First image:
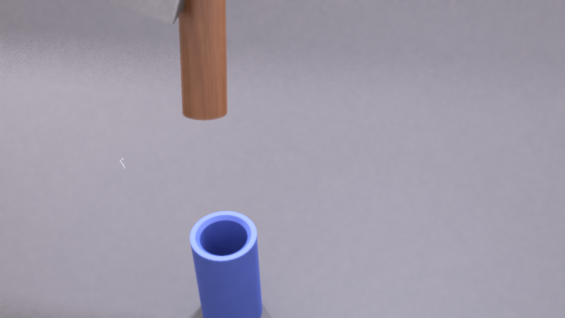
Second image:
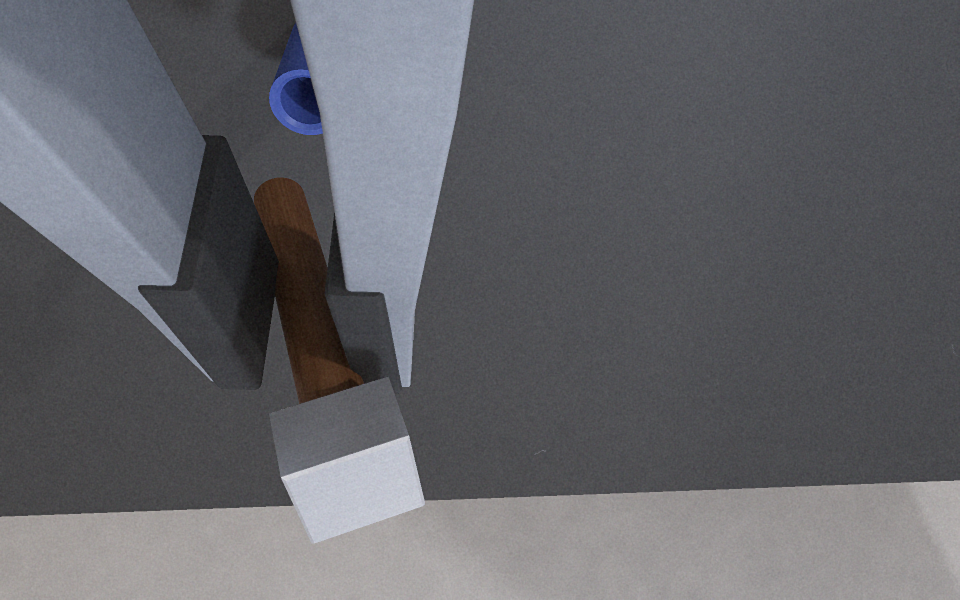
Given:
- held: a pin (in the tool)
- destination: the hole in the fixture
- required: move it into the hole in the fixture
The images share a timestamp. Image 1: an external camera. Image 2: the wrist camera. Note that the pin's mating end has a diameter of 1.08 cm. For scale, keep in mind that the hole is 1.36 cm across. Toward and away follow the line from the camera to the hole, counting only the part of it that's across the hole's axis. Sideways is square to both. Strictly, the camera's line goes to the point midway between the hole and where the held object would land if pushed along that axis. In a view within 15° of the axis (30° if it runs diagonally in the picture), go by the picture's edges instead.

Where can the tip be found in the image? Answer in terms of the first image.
(204, 112)
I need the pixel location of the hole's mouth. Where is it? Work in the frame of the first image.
(223, 235)
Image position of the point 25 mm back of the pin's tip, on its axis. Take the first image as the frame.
(202, 8)
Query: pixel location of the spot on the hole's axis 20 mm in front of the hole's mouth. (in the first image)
(217, 183)
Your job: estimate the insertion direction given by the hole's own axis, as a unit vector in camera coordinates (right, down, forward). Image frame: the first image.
[0.03, 0.75, 0.66]
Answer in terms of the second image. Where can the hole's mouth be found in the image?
(306, 103)
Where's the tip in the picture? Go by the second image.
(279, 199)
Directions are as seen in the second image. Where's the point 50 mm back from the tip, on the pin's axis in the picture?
(322, 359)
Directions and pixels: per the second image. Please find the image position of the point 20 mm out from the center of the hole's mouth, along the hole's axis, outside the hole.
(293, 146)
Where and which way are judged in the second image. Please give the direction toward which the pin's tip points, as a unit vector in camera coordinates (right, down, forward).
[-0.32, -0.64, 0.70]
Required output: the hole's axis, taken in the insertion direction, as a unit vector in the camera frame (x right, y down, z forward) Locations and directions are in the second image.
[-0.01, -0.70, 0.72]
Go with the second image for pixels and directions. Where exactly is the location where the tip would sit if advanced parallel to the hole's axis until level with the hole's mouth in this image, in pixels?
(308, 99)
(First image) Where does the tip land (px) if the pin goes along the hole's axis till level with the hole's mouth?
(219, 232)
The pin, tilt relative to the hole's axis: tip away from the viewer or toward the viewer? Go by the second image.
Away
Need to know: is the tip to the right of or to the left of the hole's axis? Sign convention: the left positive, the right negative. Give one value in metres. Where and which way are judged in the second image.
-0.0002
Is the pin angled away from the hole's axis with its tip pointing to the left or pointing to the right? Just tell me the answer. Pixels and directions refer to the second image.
Left
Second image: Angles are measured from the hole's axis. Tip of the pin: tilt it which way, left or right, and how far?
16.5° to the right
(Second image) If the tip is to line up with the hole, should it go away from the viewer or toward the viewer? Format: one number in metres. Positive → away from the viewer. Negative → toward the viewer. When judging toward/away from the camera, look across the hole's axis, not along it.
0.0014
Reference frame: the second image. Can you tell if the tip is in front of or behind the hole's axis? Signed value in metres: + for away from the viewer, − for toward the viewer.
-0.0014
